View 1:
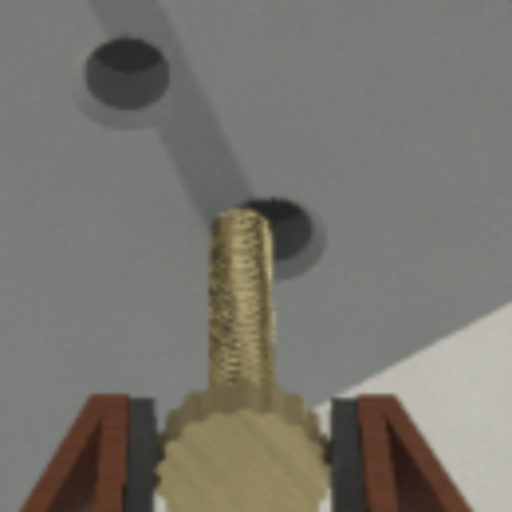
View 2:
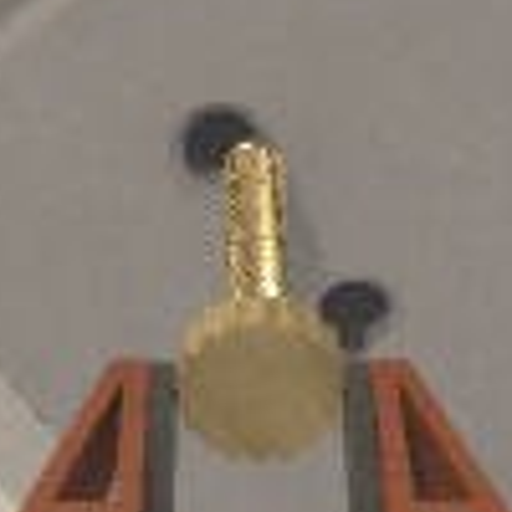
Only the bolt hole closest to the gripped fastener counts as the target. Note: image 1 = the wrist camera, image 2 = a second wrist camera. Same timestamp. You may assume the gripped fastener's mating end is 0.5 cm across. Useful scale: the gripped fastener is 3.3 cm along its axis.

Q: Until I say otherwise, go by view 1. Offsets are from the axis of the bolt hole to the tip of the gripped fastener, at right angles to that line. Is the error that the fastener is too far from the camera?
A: No
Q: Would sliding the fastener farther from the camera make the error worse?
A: No
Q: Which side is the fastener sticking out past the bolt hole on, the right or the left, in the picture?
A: left
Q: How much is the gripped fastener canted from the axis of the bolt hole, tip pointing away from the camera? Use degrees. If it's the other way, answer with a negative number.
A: 8
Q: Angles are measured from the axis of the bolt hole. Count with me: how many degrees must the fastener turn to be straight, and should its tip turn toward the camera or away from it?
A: 8 degrees, toward the camera.
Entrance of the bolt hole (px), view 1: [272, 239]
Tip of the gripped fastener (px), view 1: [239, 233]
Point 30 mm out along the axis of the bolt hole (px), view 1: [280, 505]
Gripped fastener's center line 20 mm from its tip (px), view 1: [241, 374]
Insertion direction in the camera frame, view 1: [0.00, -0.70, 0.71]
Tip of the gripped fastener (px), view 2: [253, 166]
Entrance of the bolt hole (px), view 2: [221, 153]
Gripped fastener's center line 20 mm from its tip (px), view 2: [257, 295]
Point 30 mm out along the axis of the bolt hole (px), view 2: [220, 304]
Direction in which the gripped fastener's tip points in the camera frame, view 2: [0.00, -0.58, 0.82]
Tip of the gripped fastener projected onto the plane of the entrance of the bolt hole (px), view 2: [253, 164]
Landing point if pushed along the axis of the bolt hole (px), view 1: [239, 230]
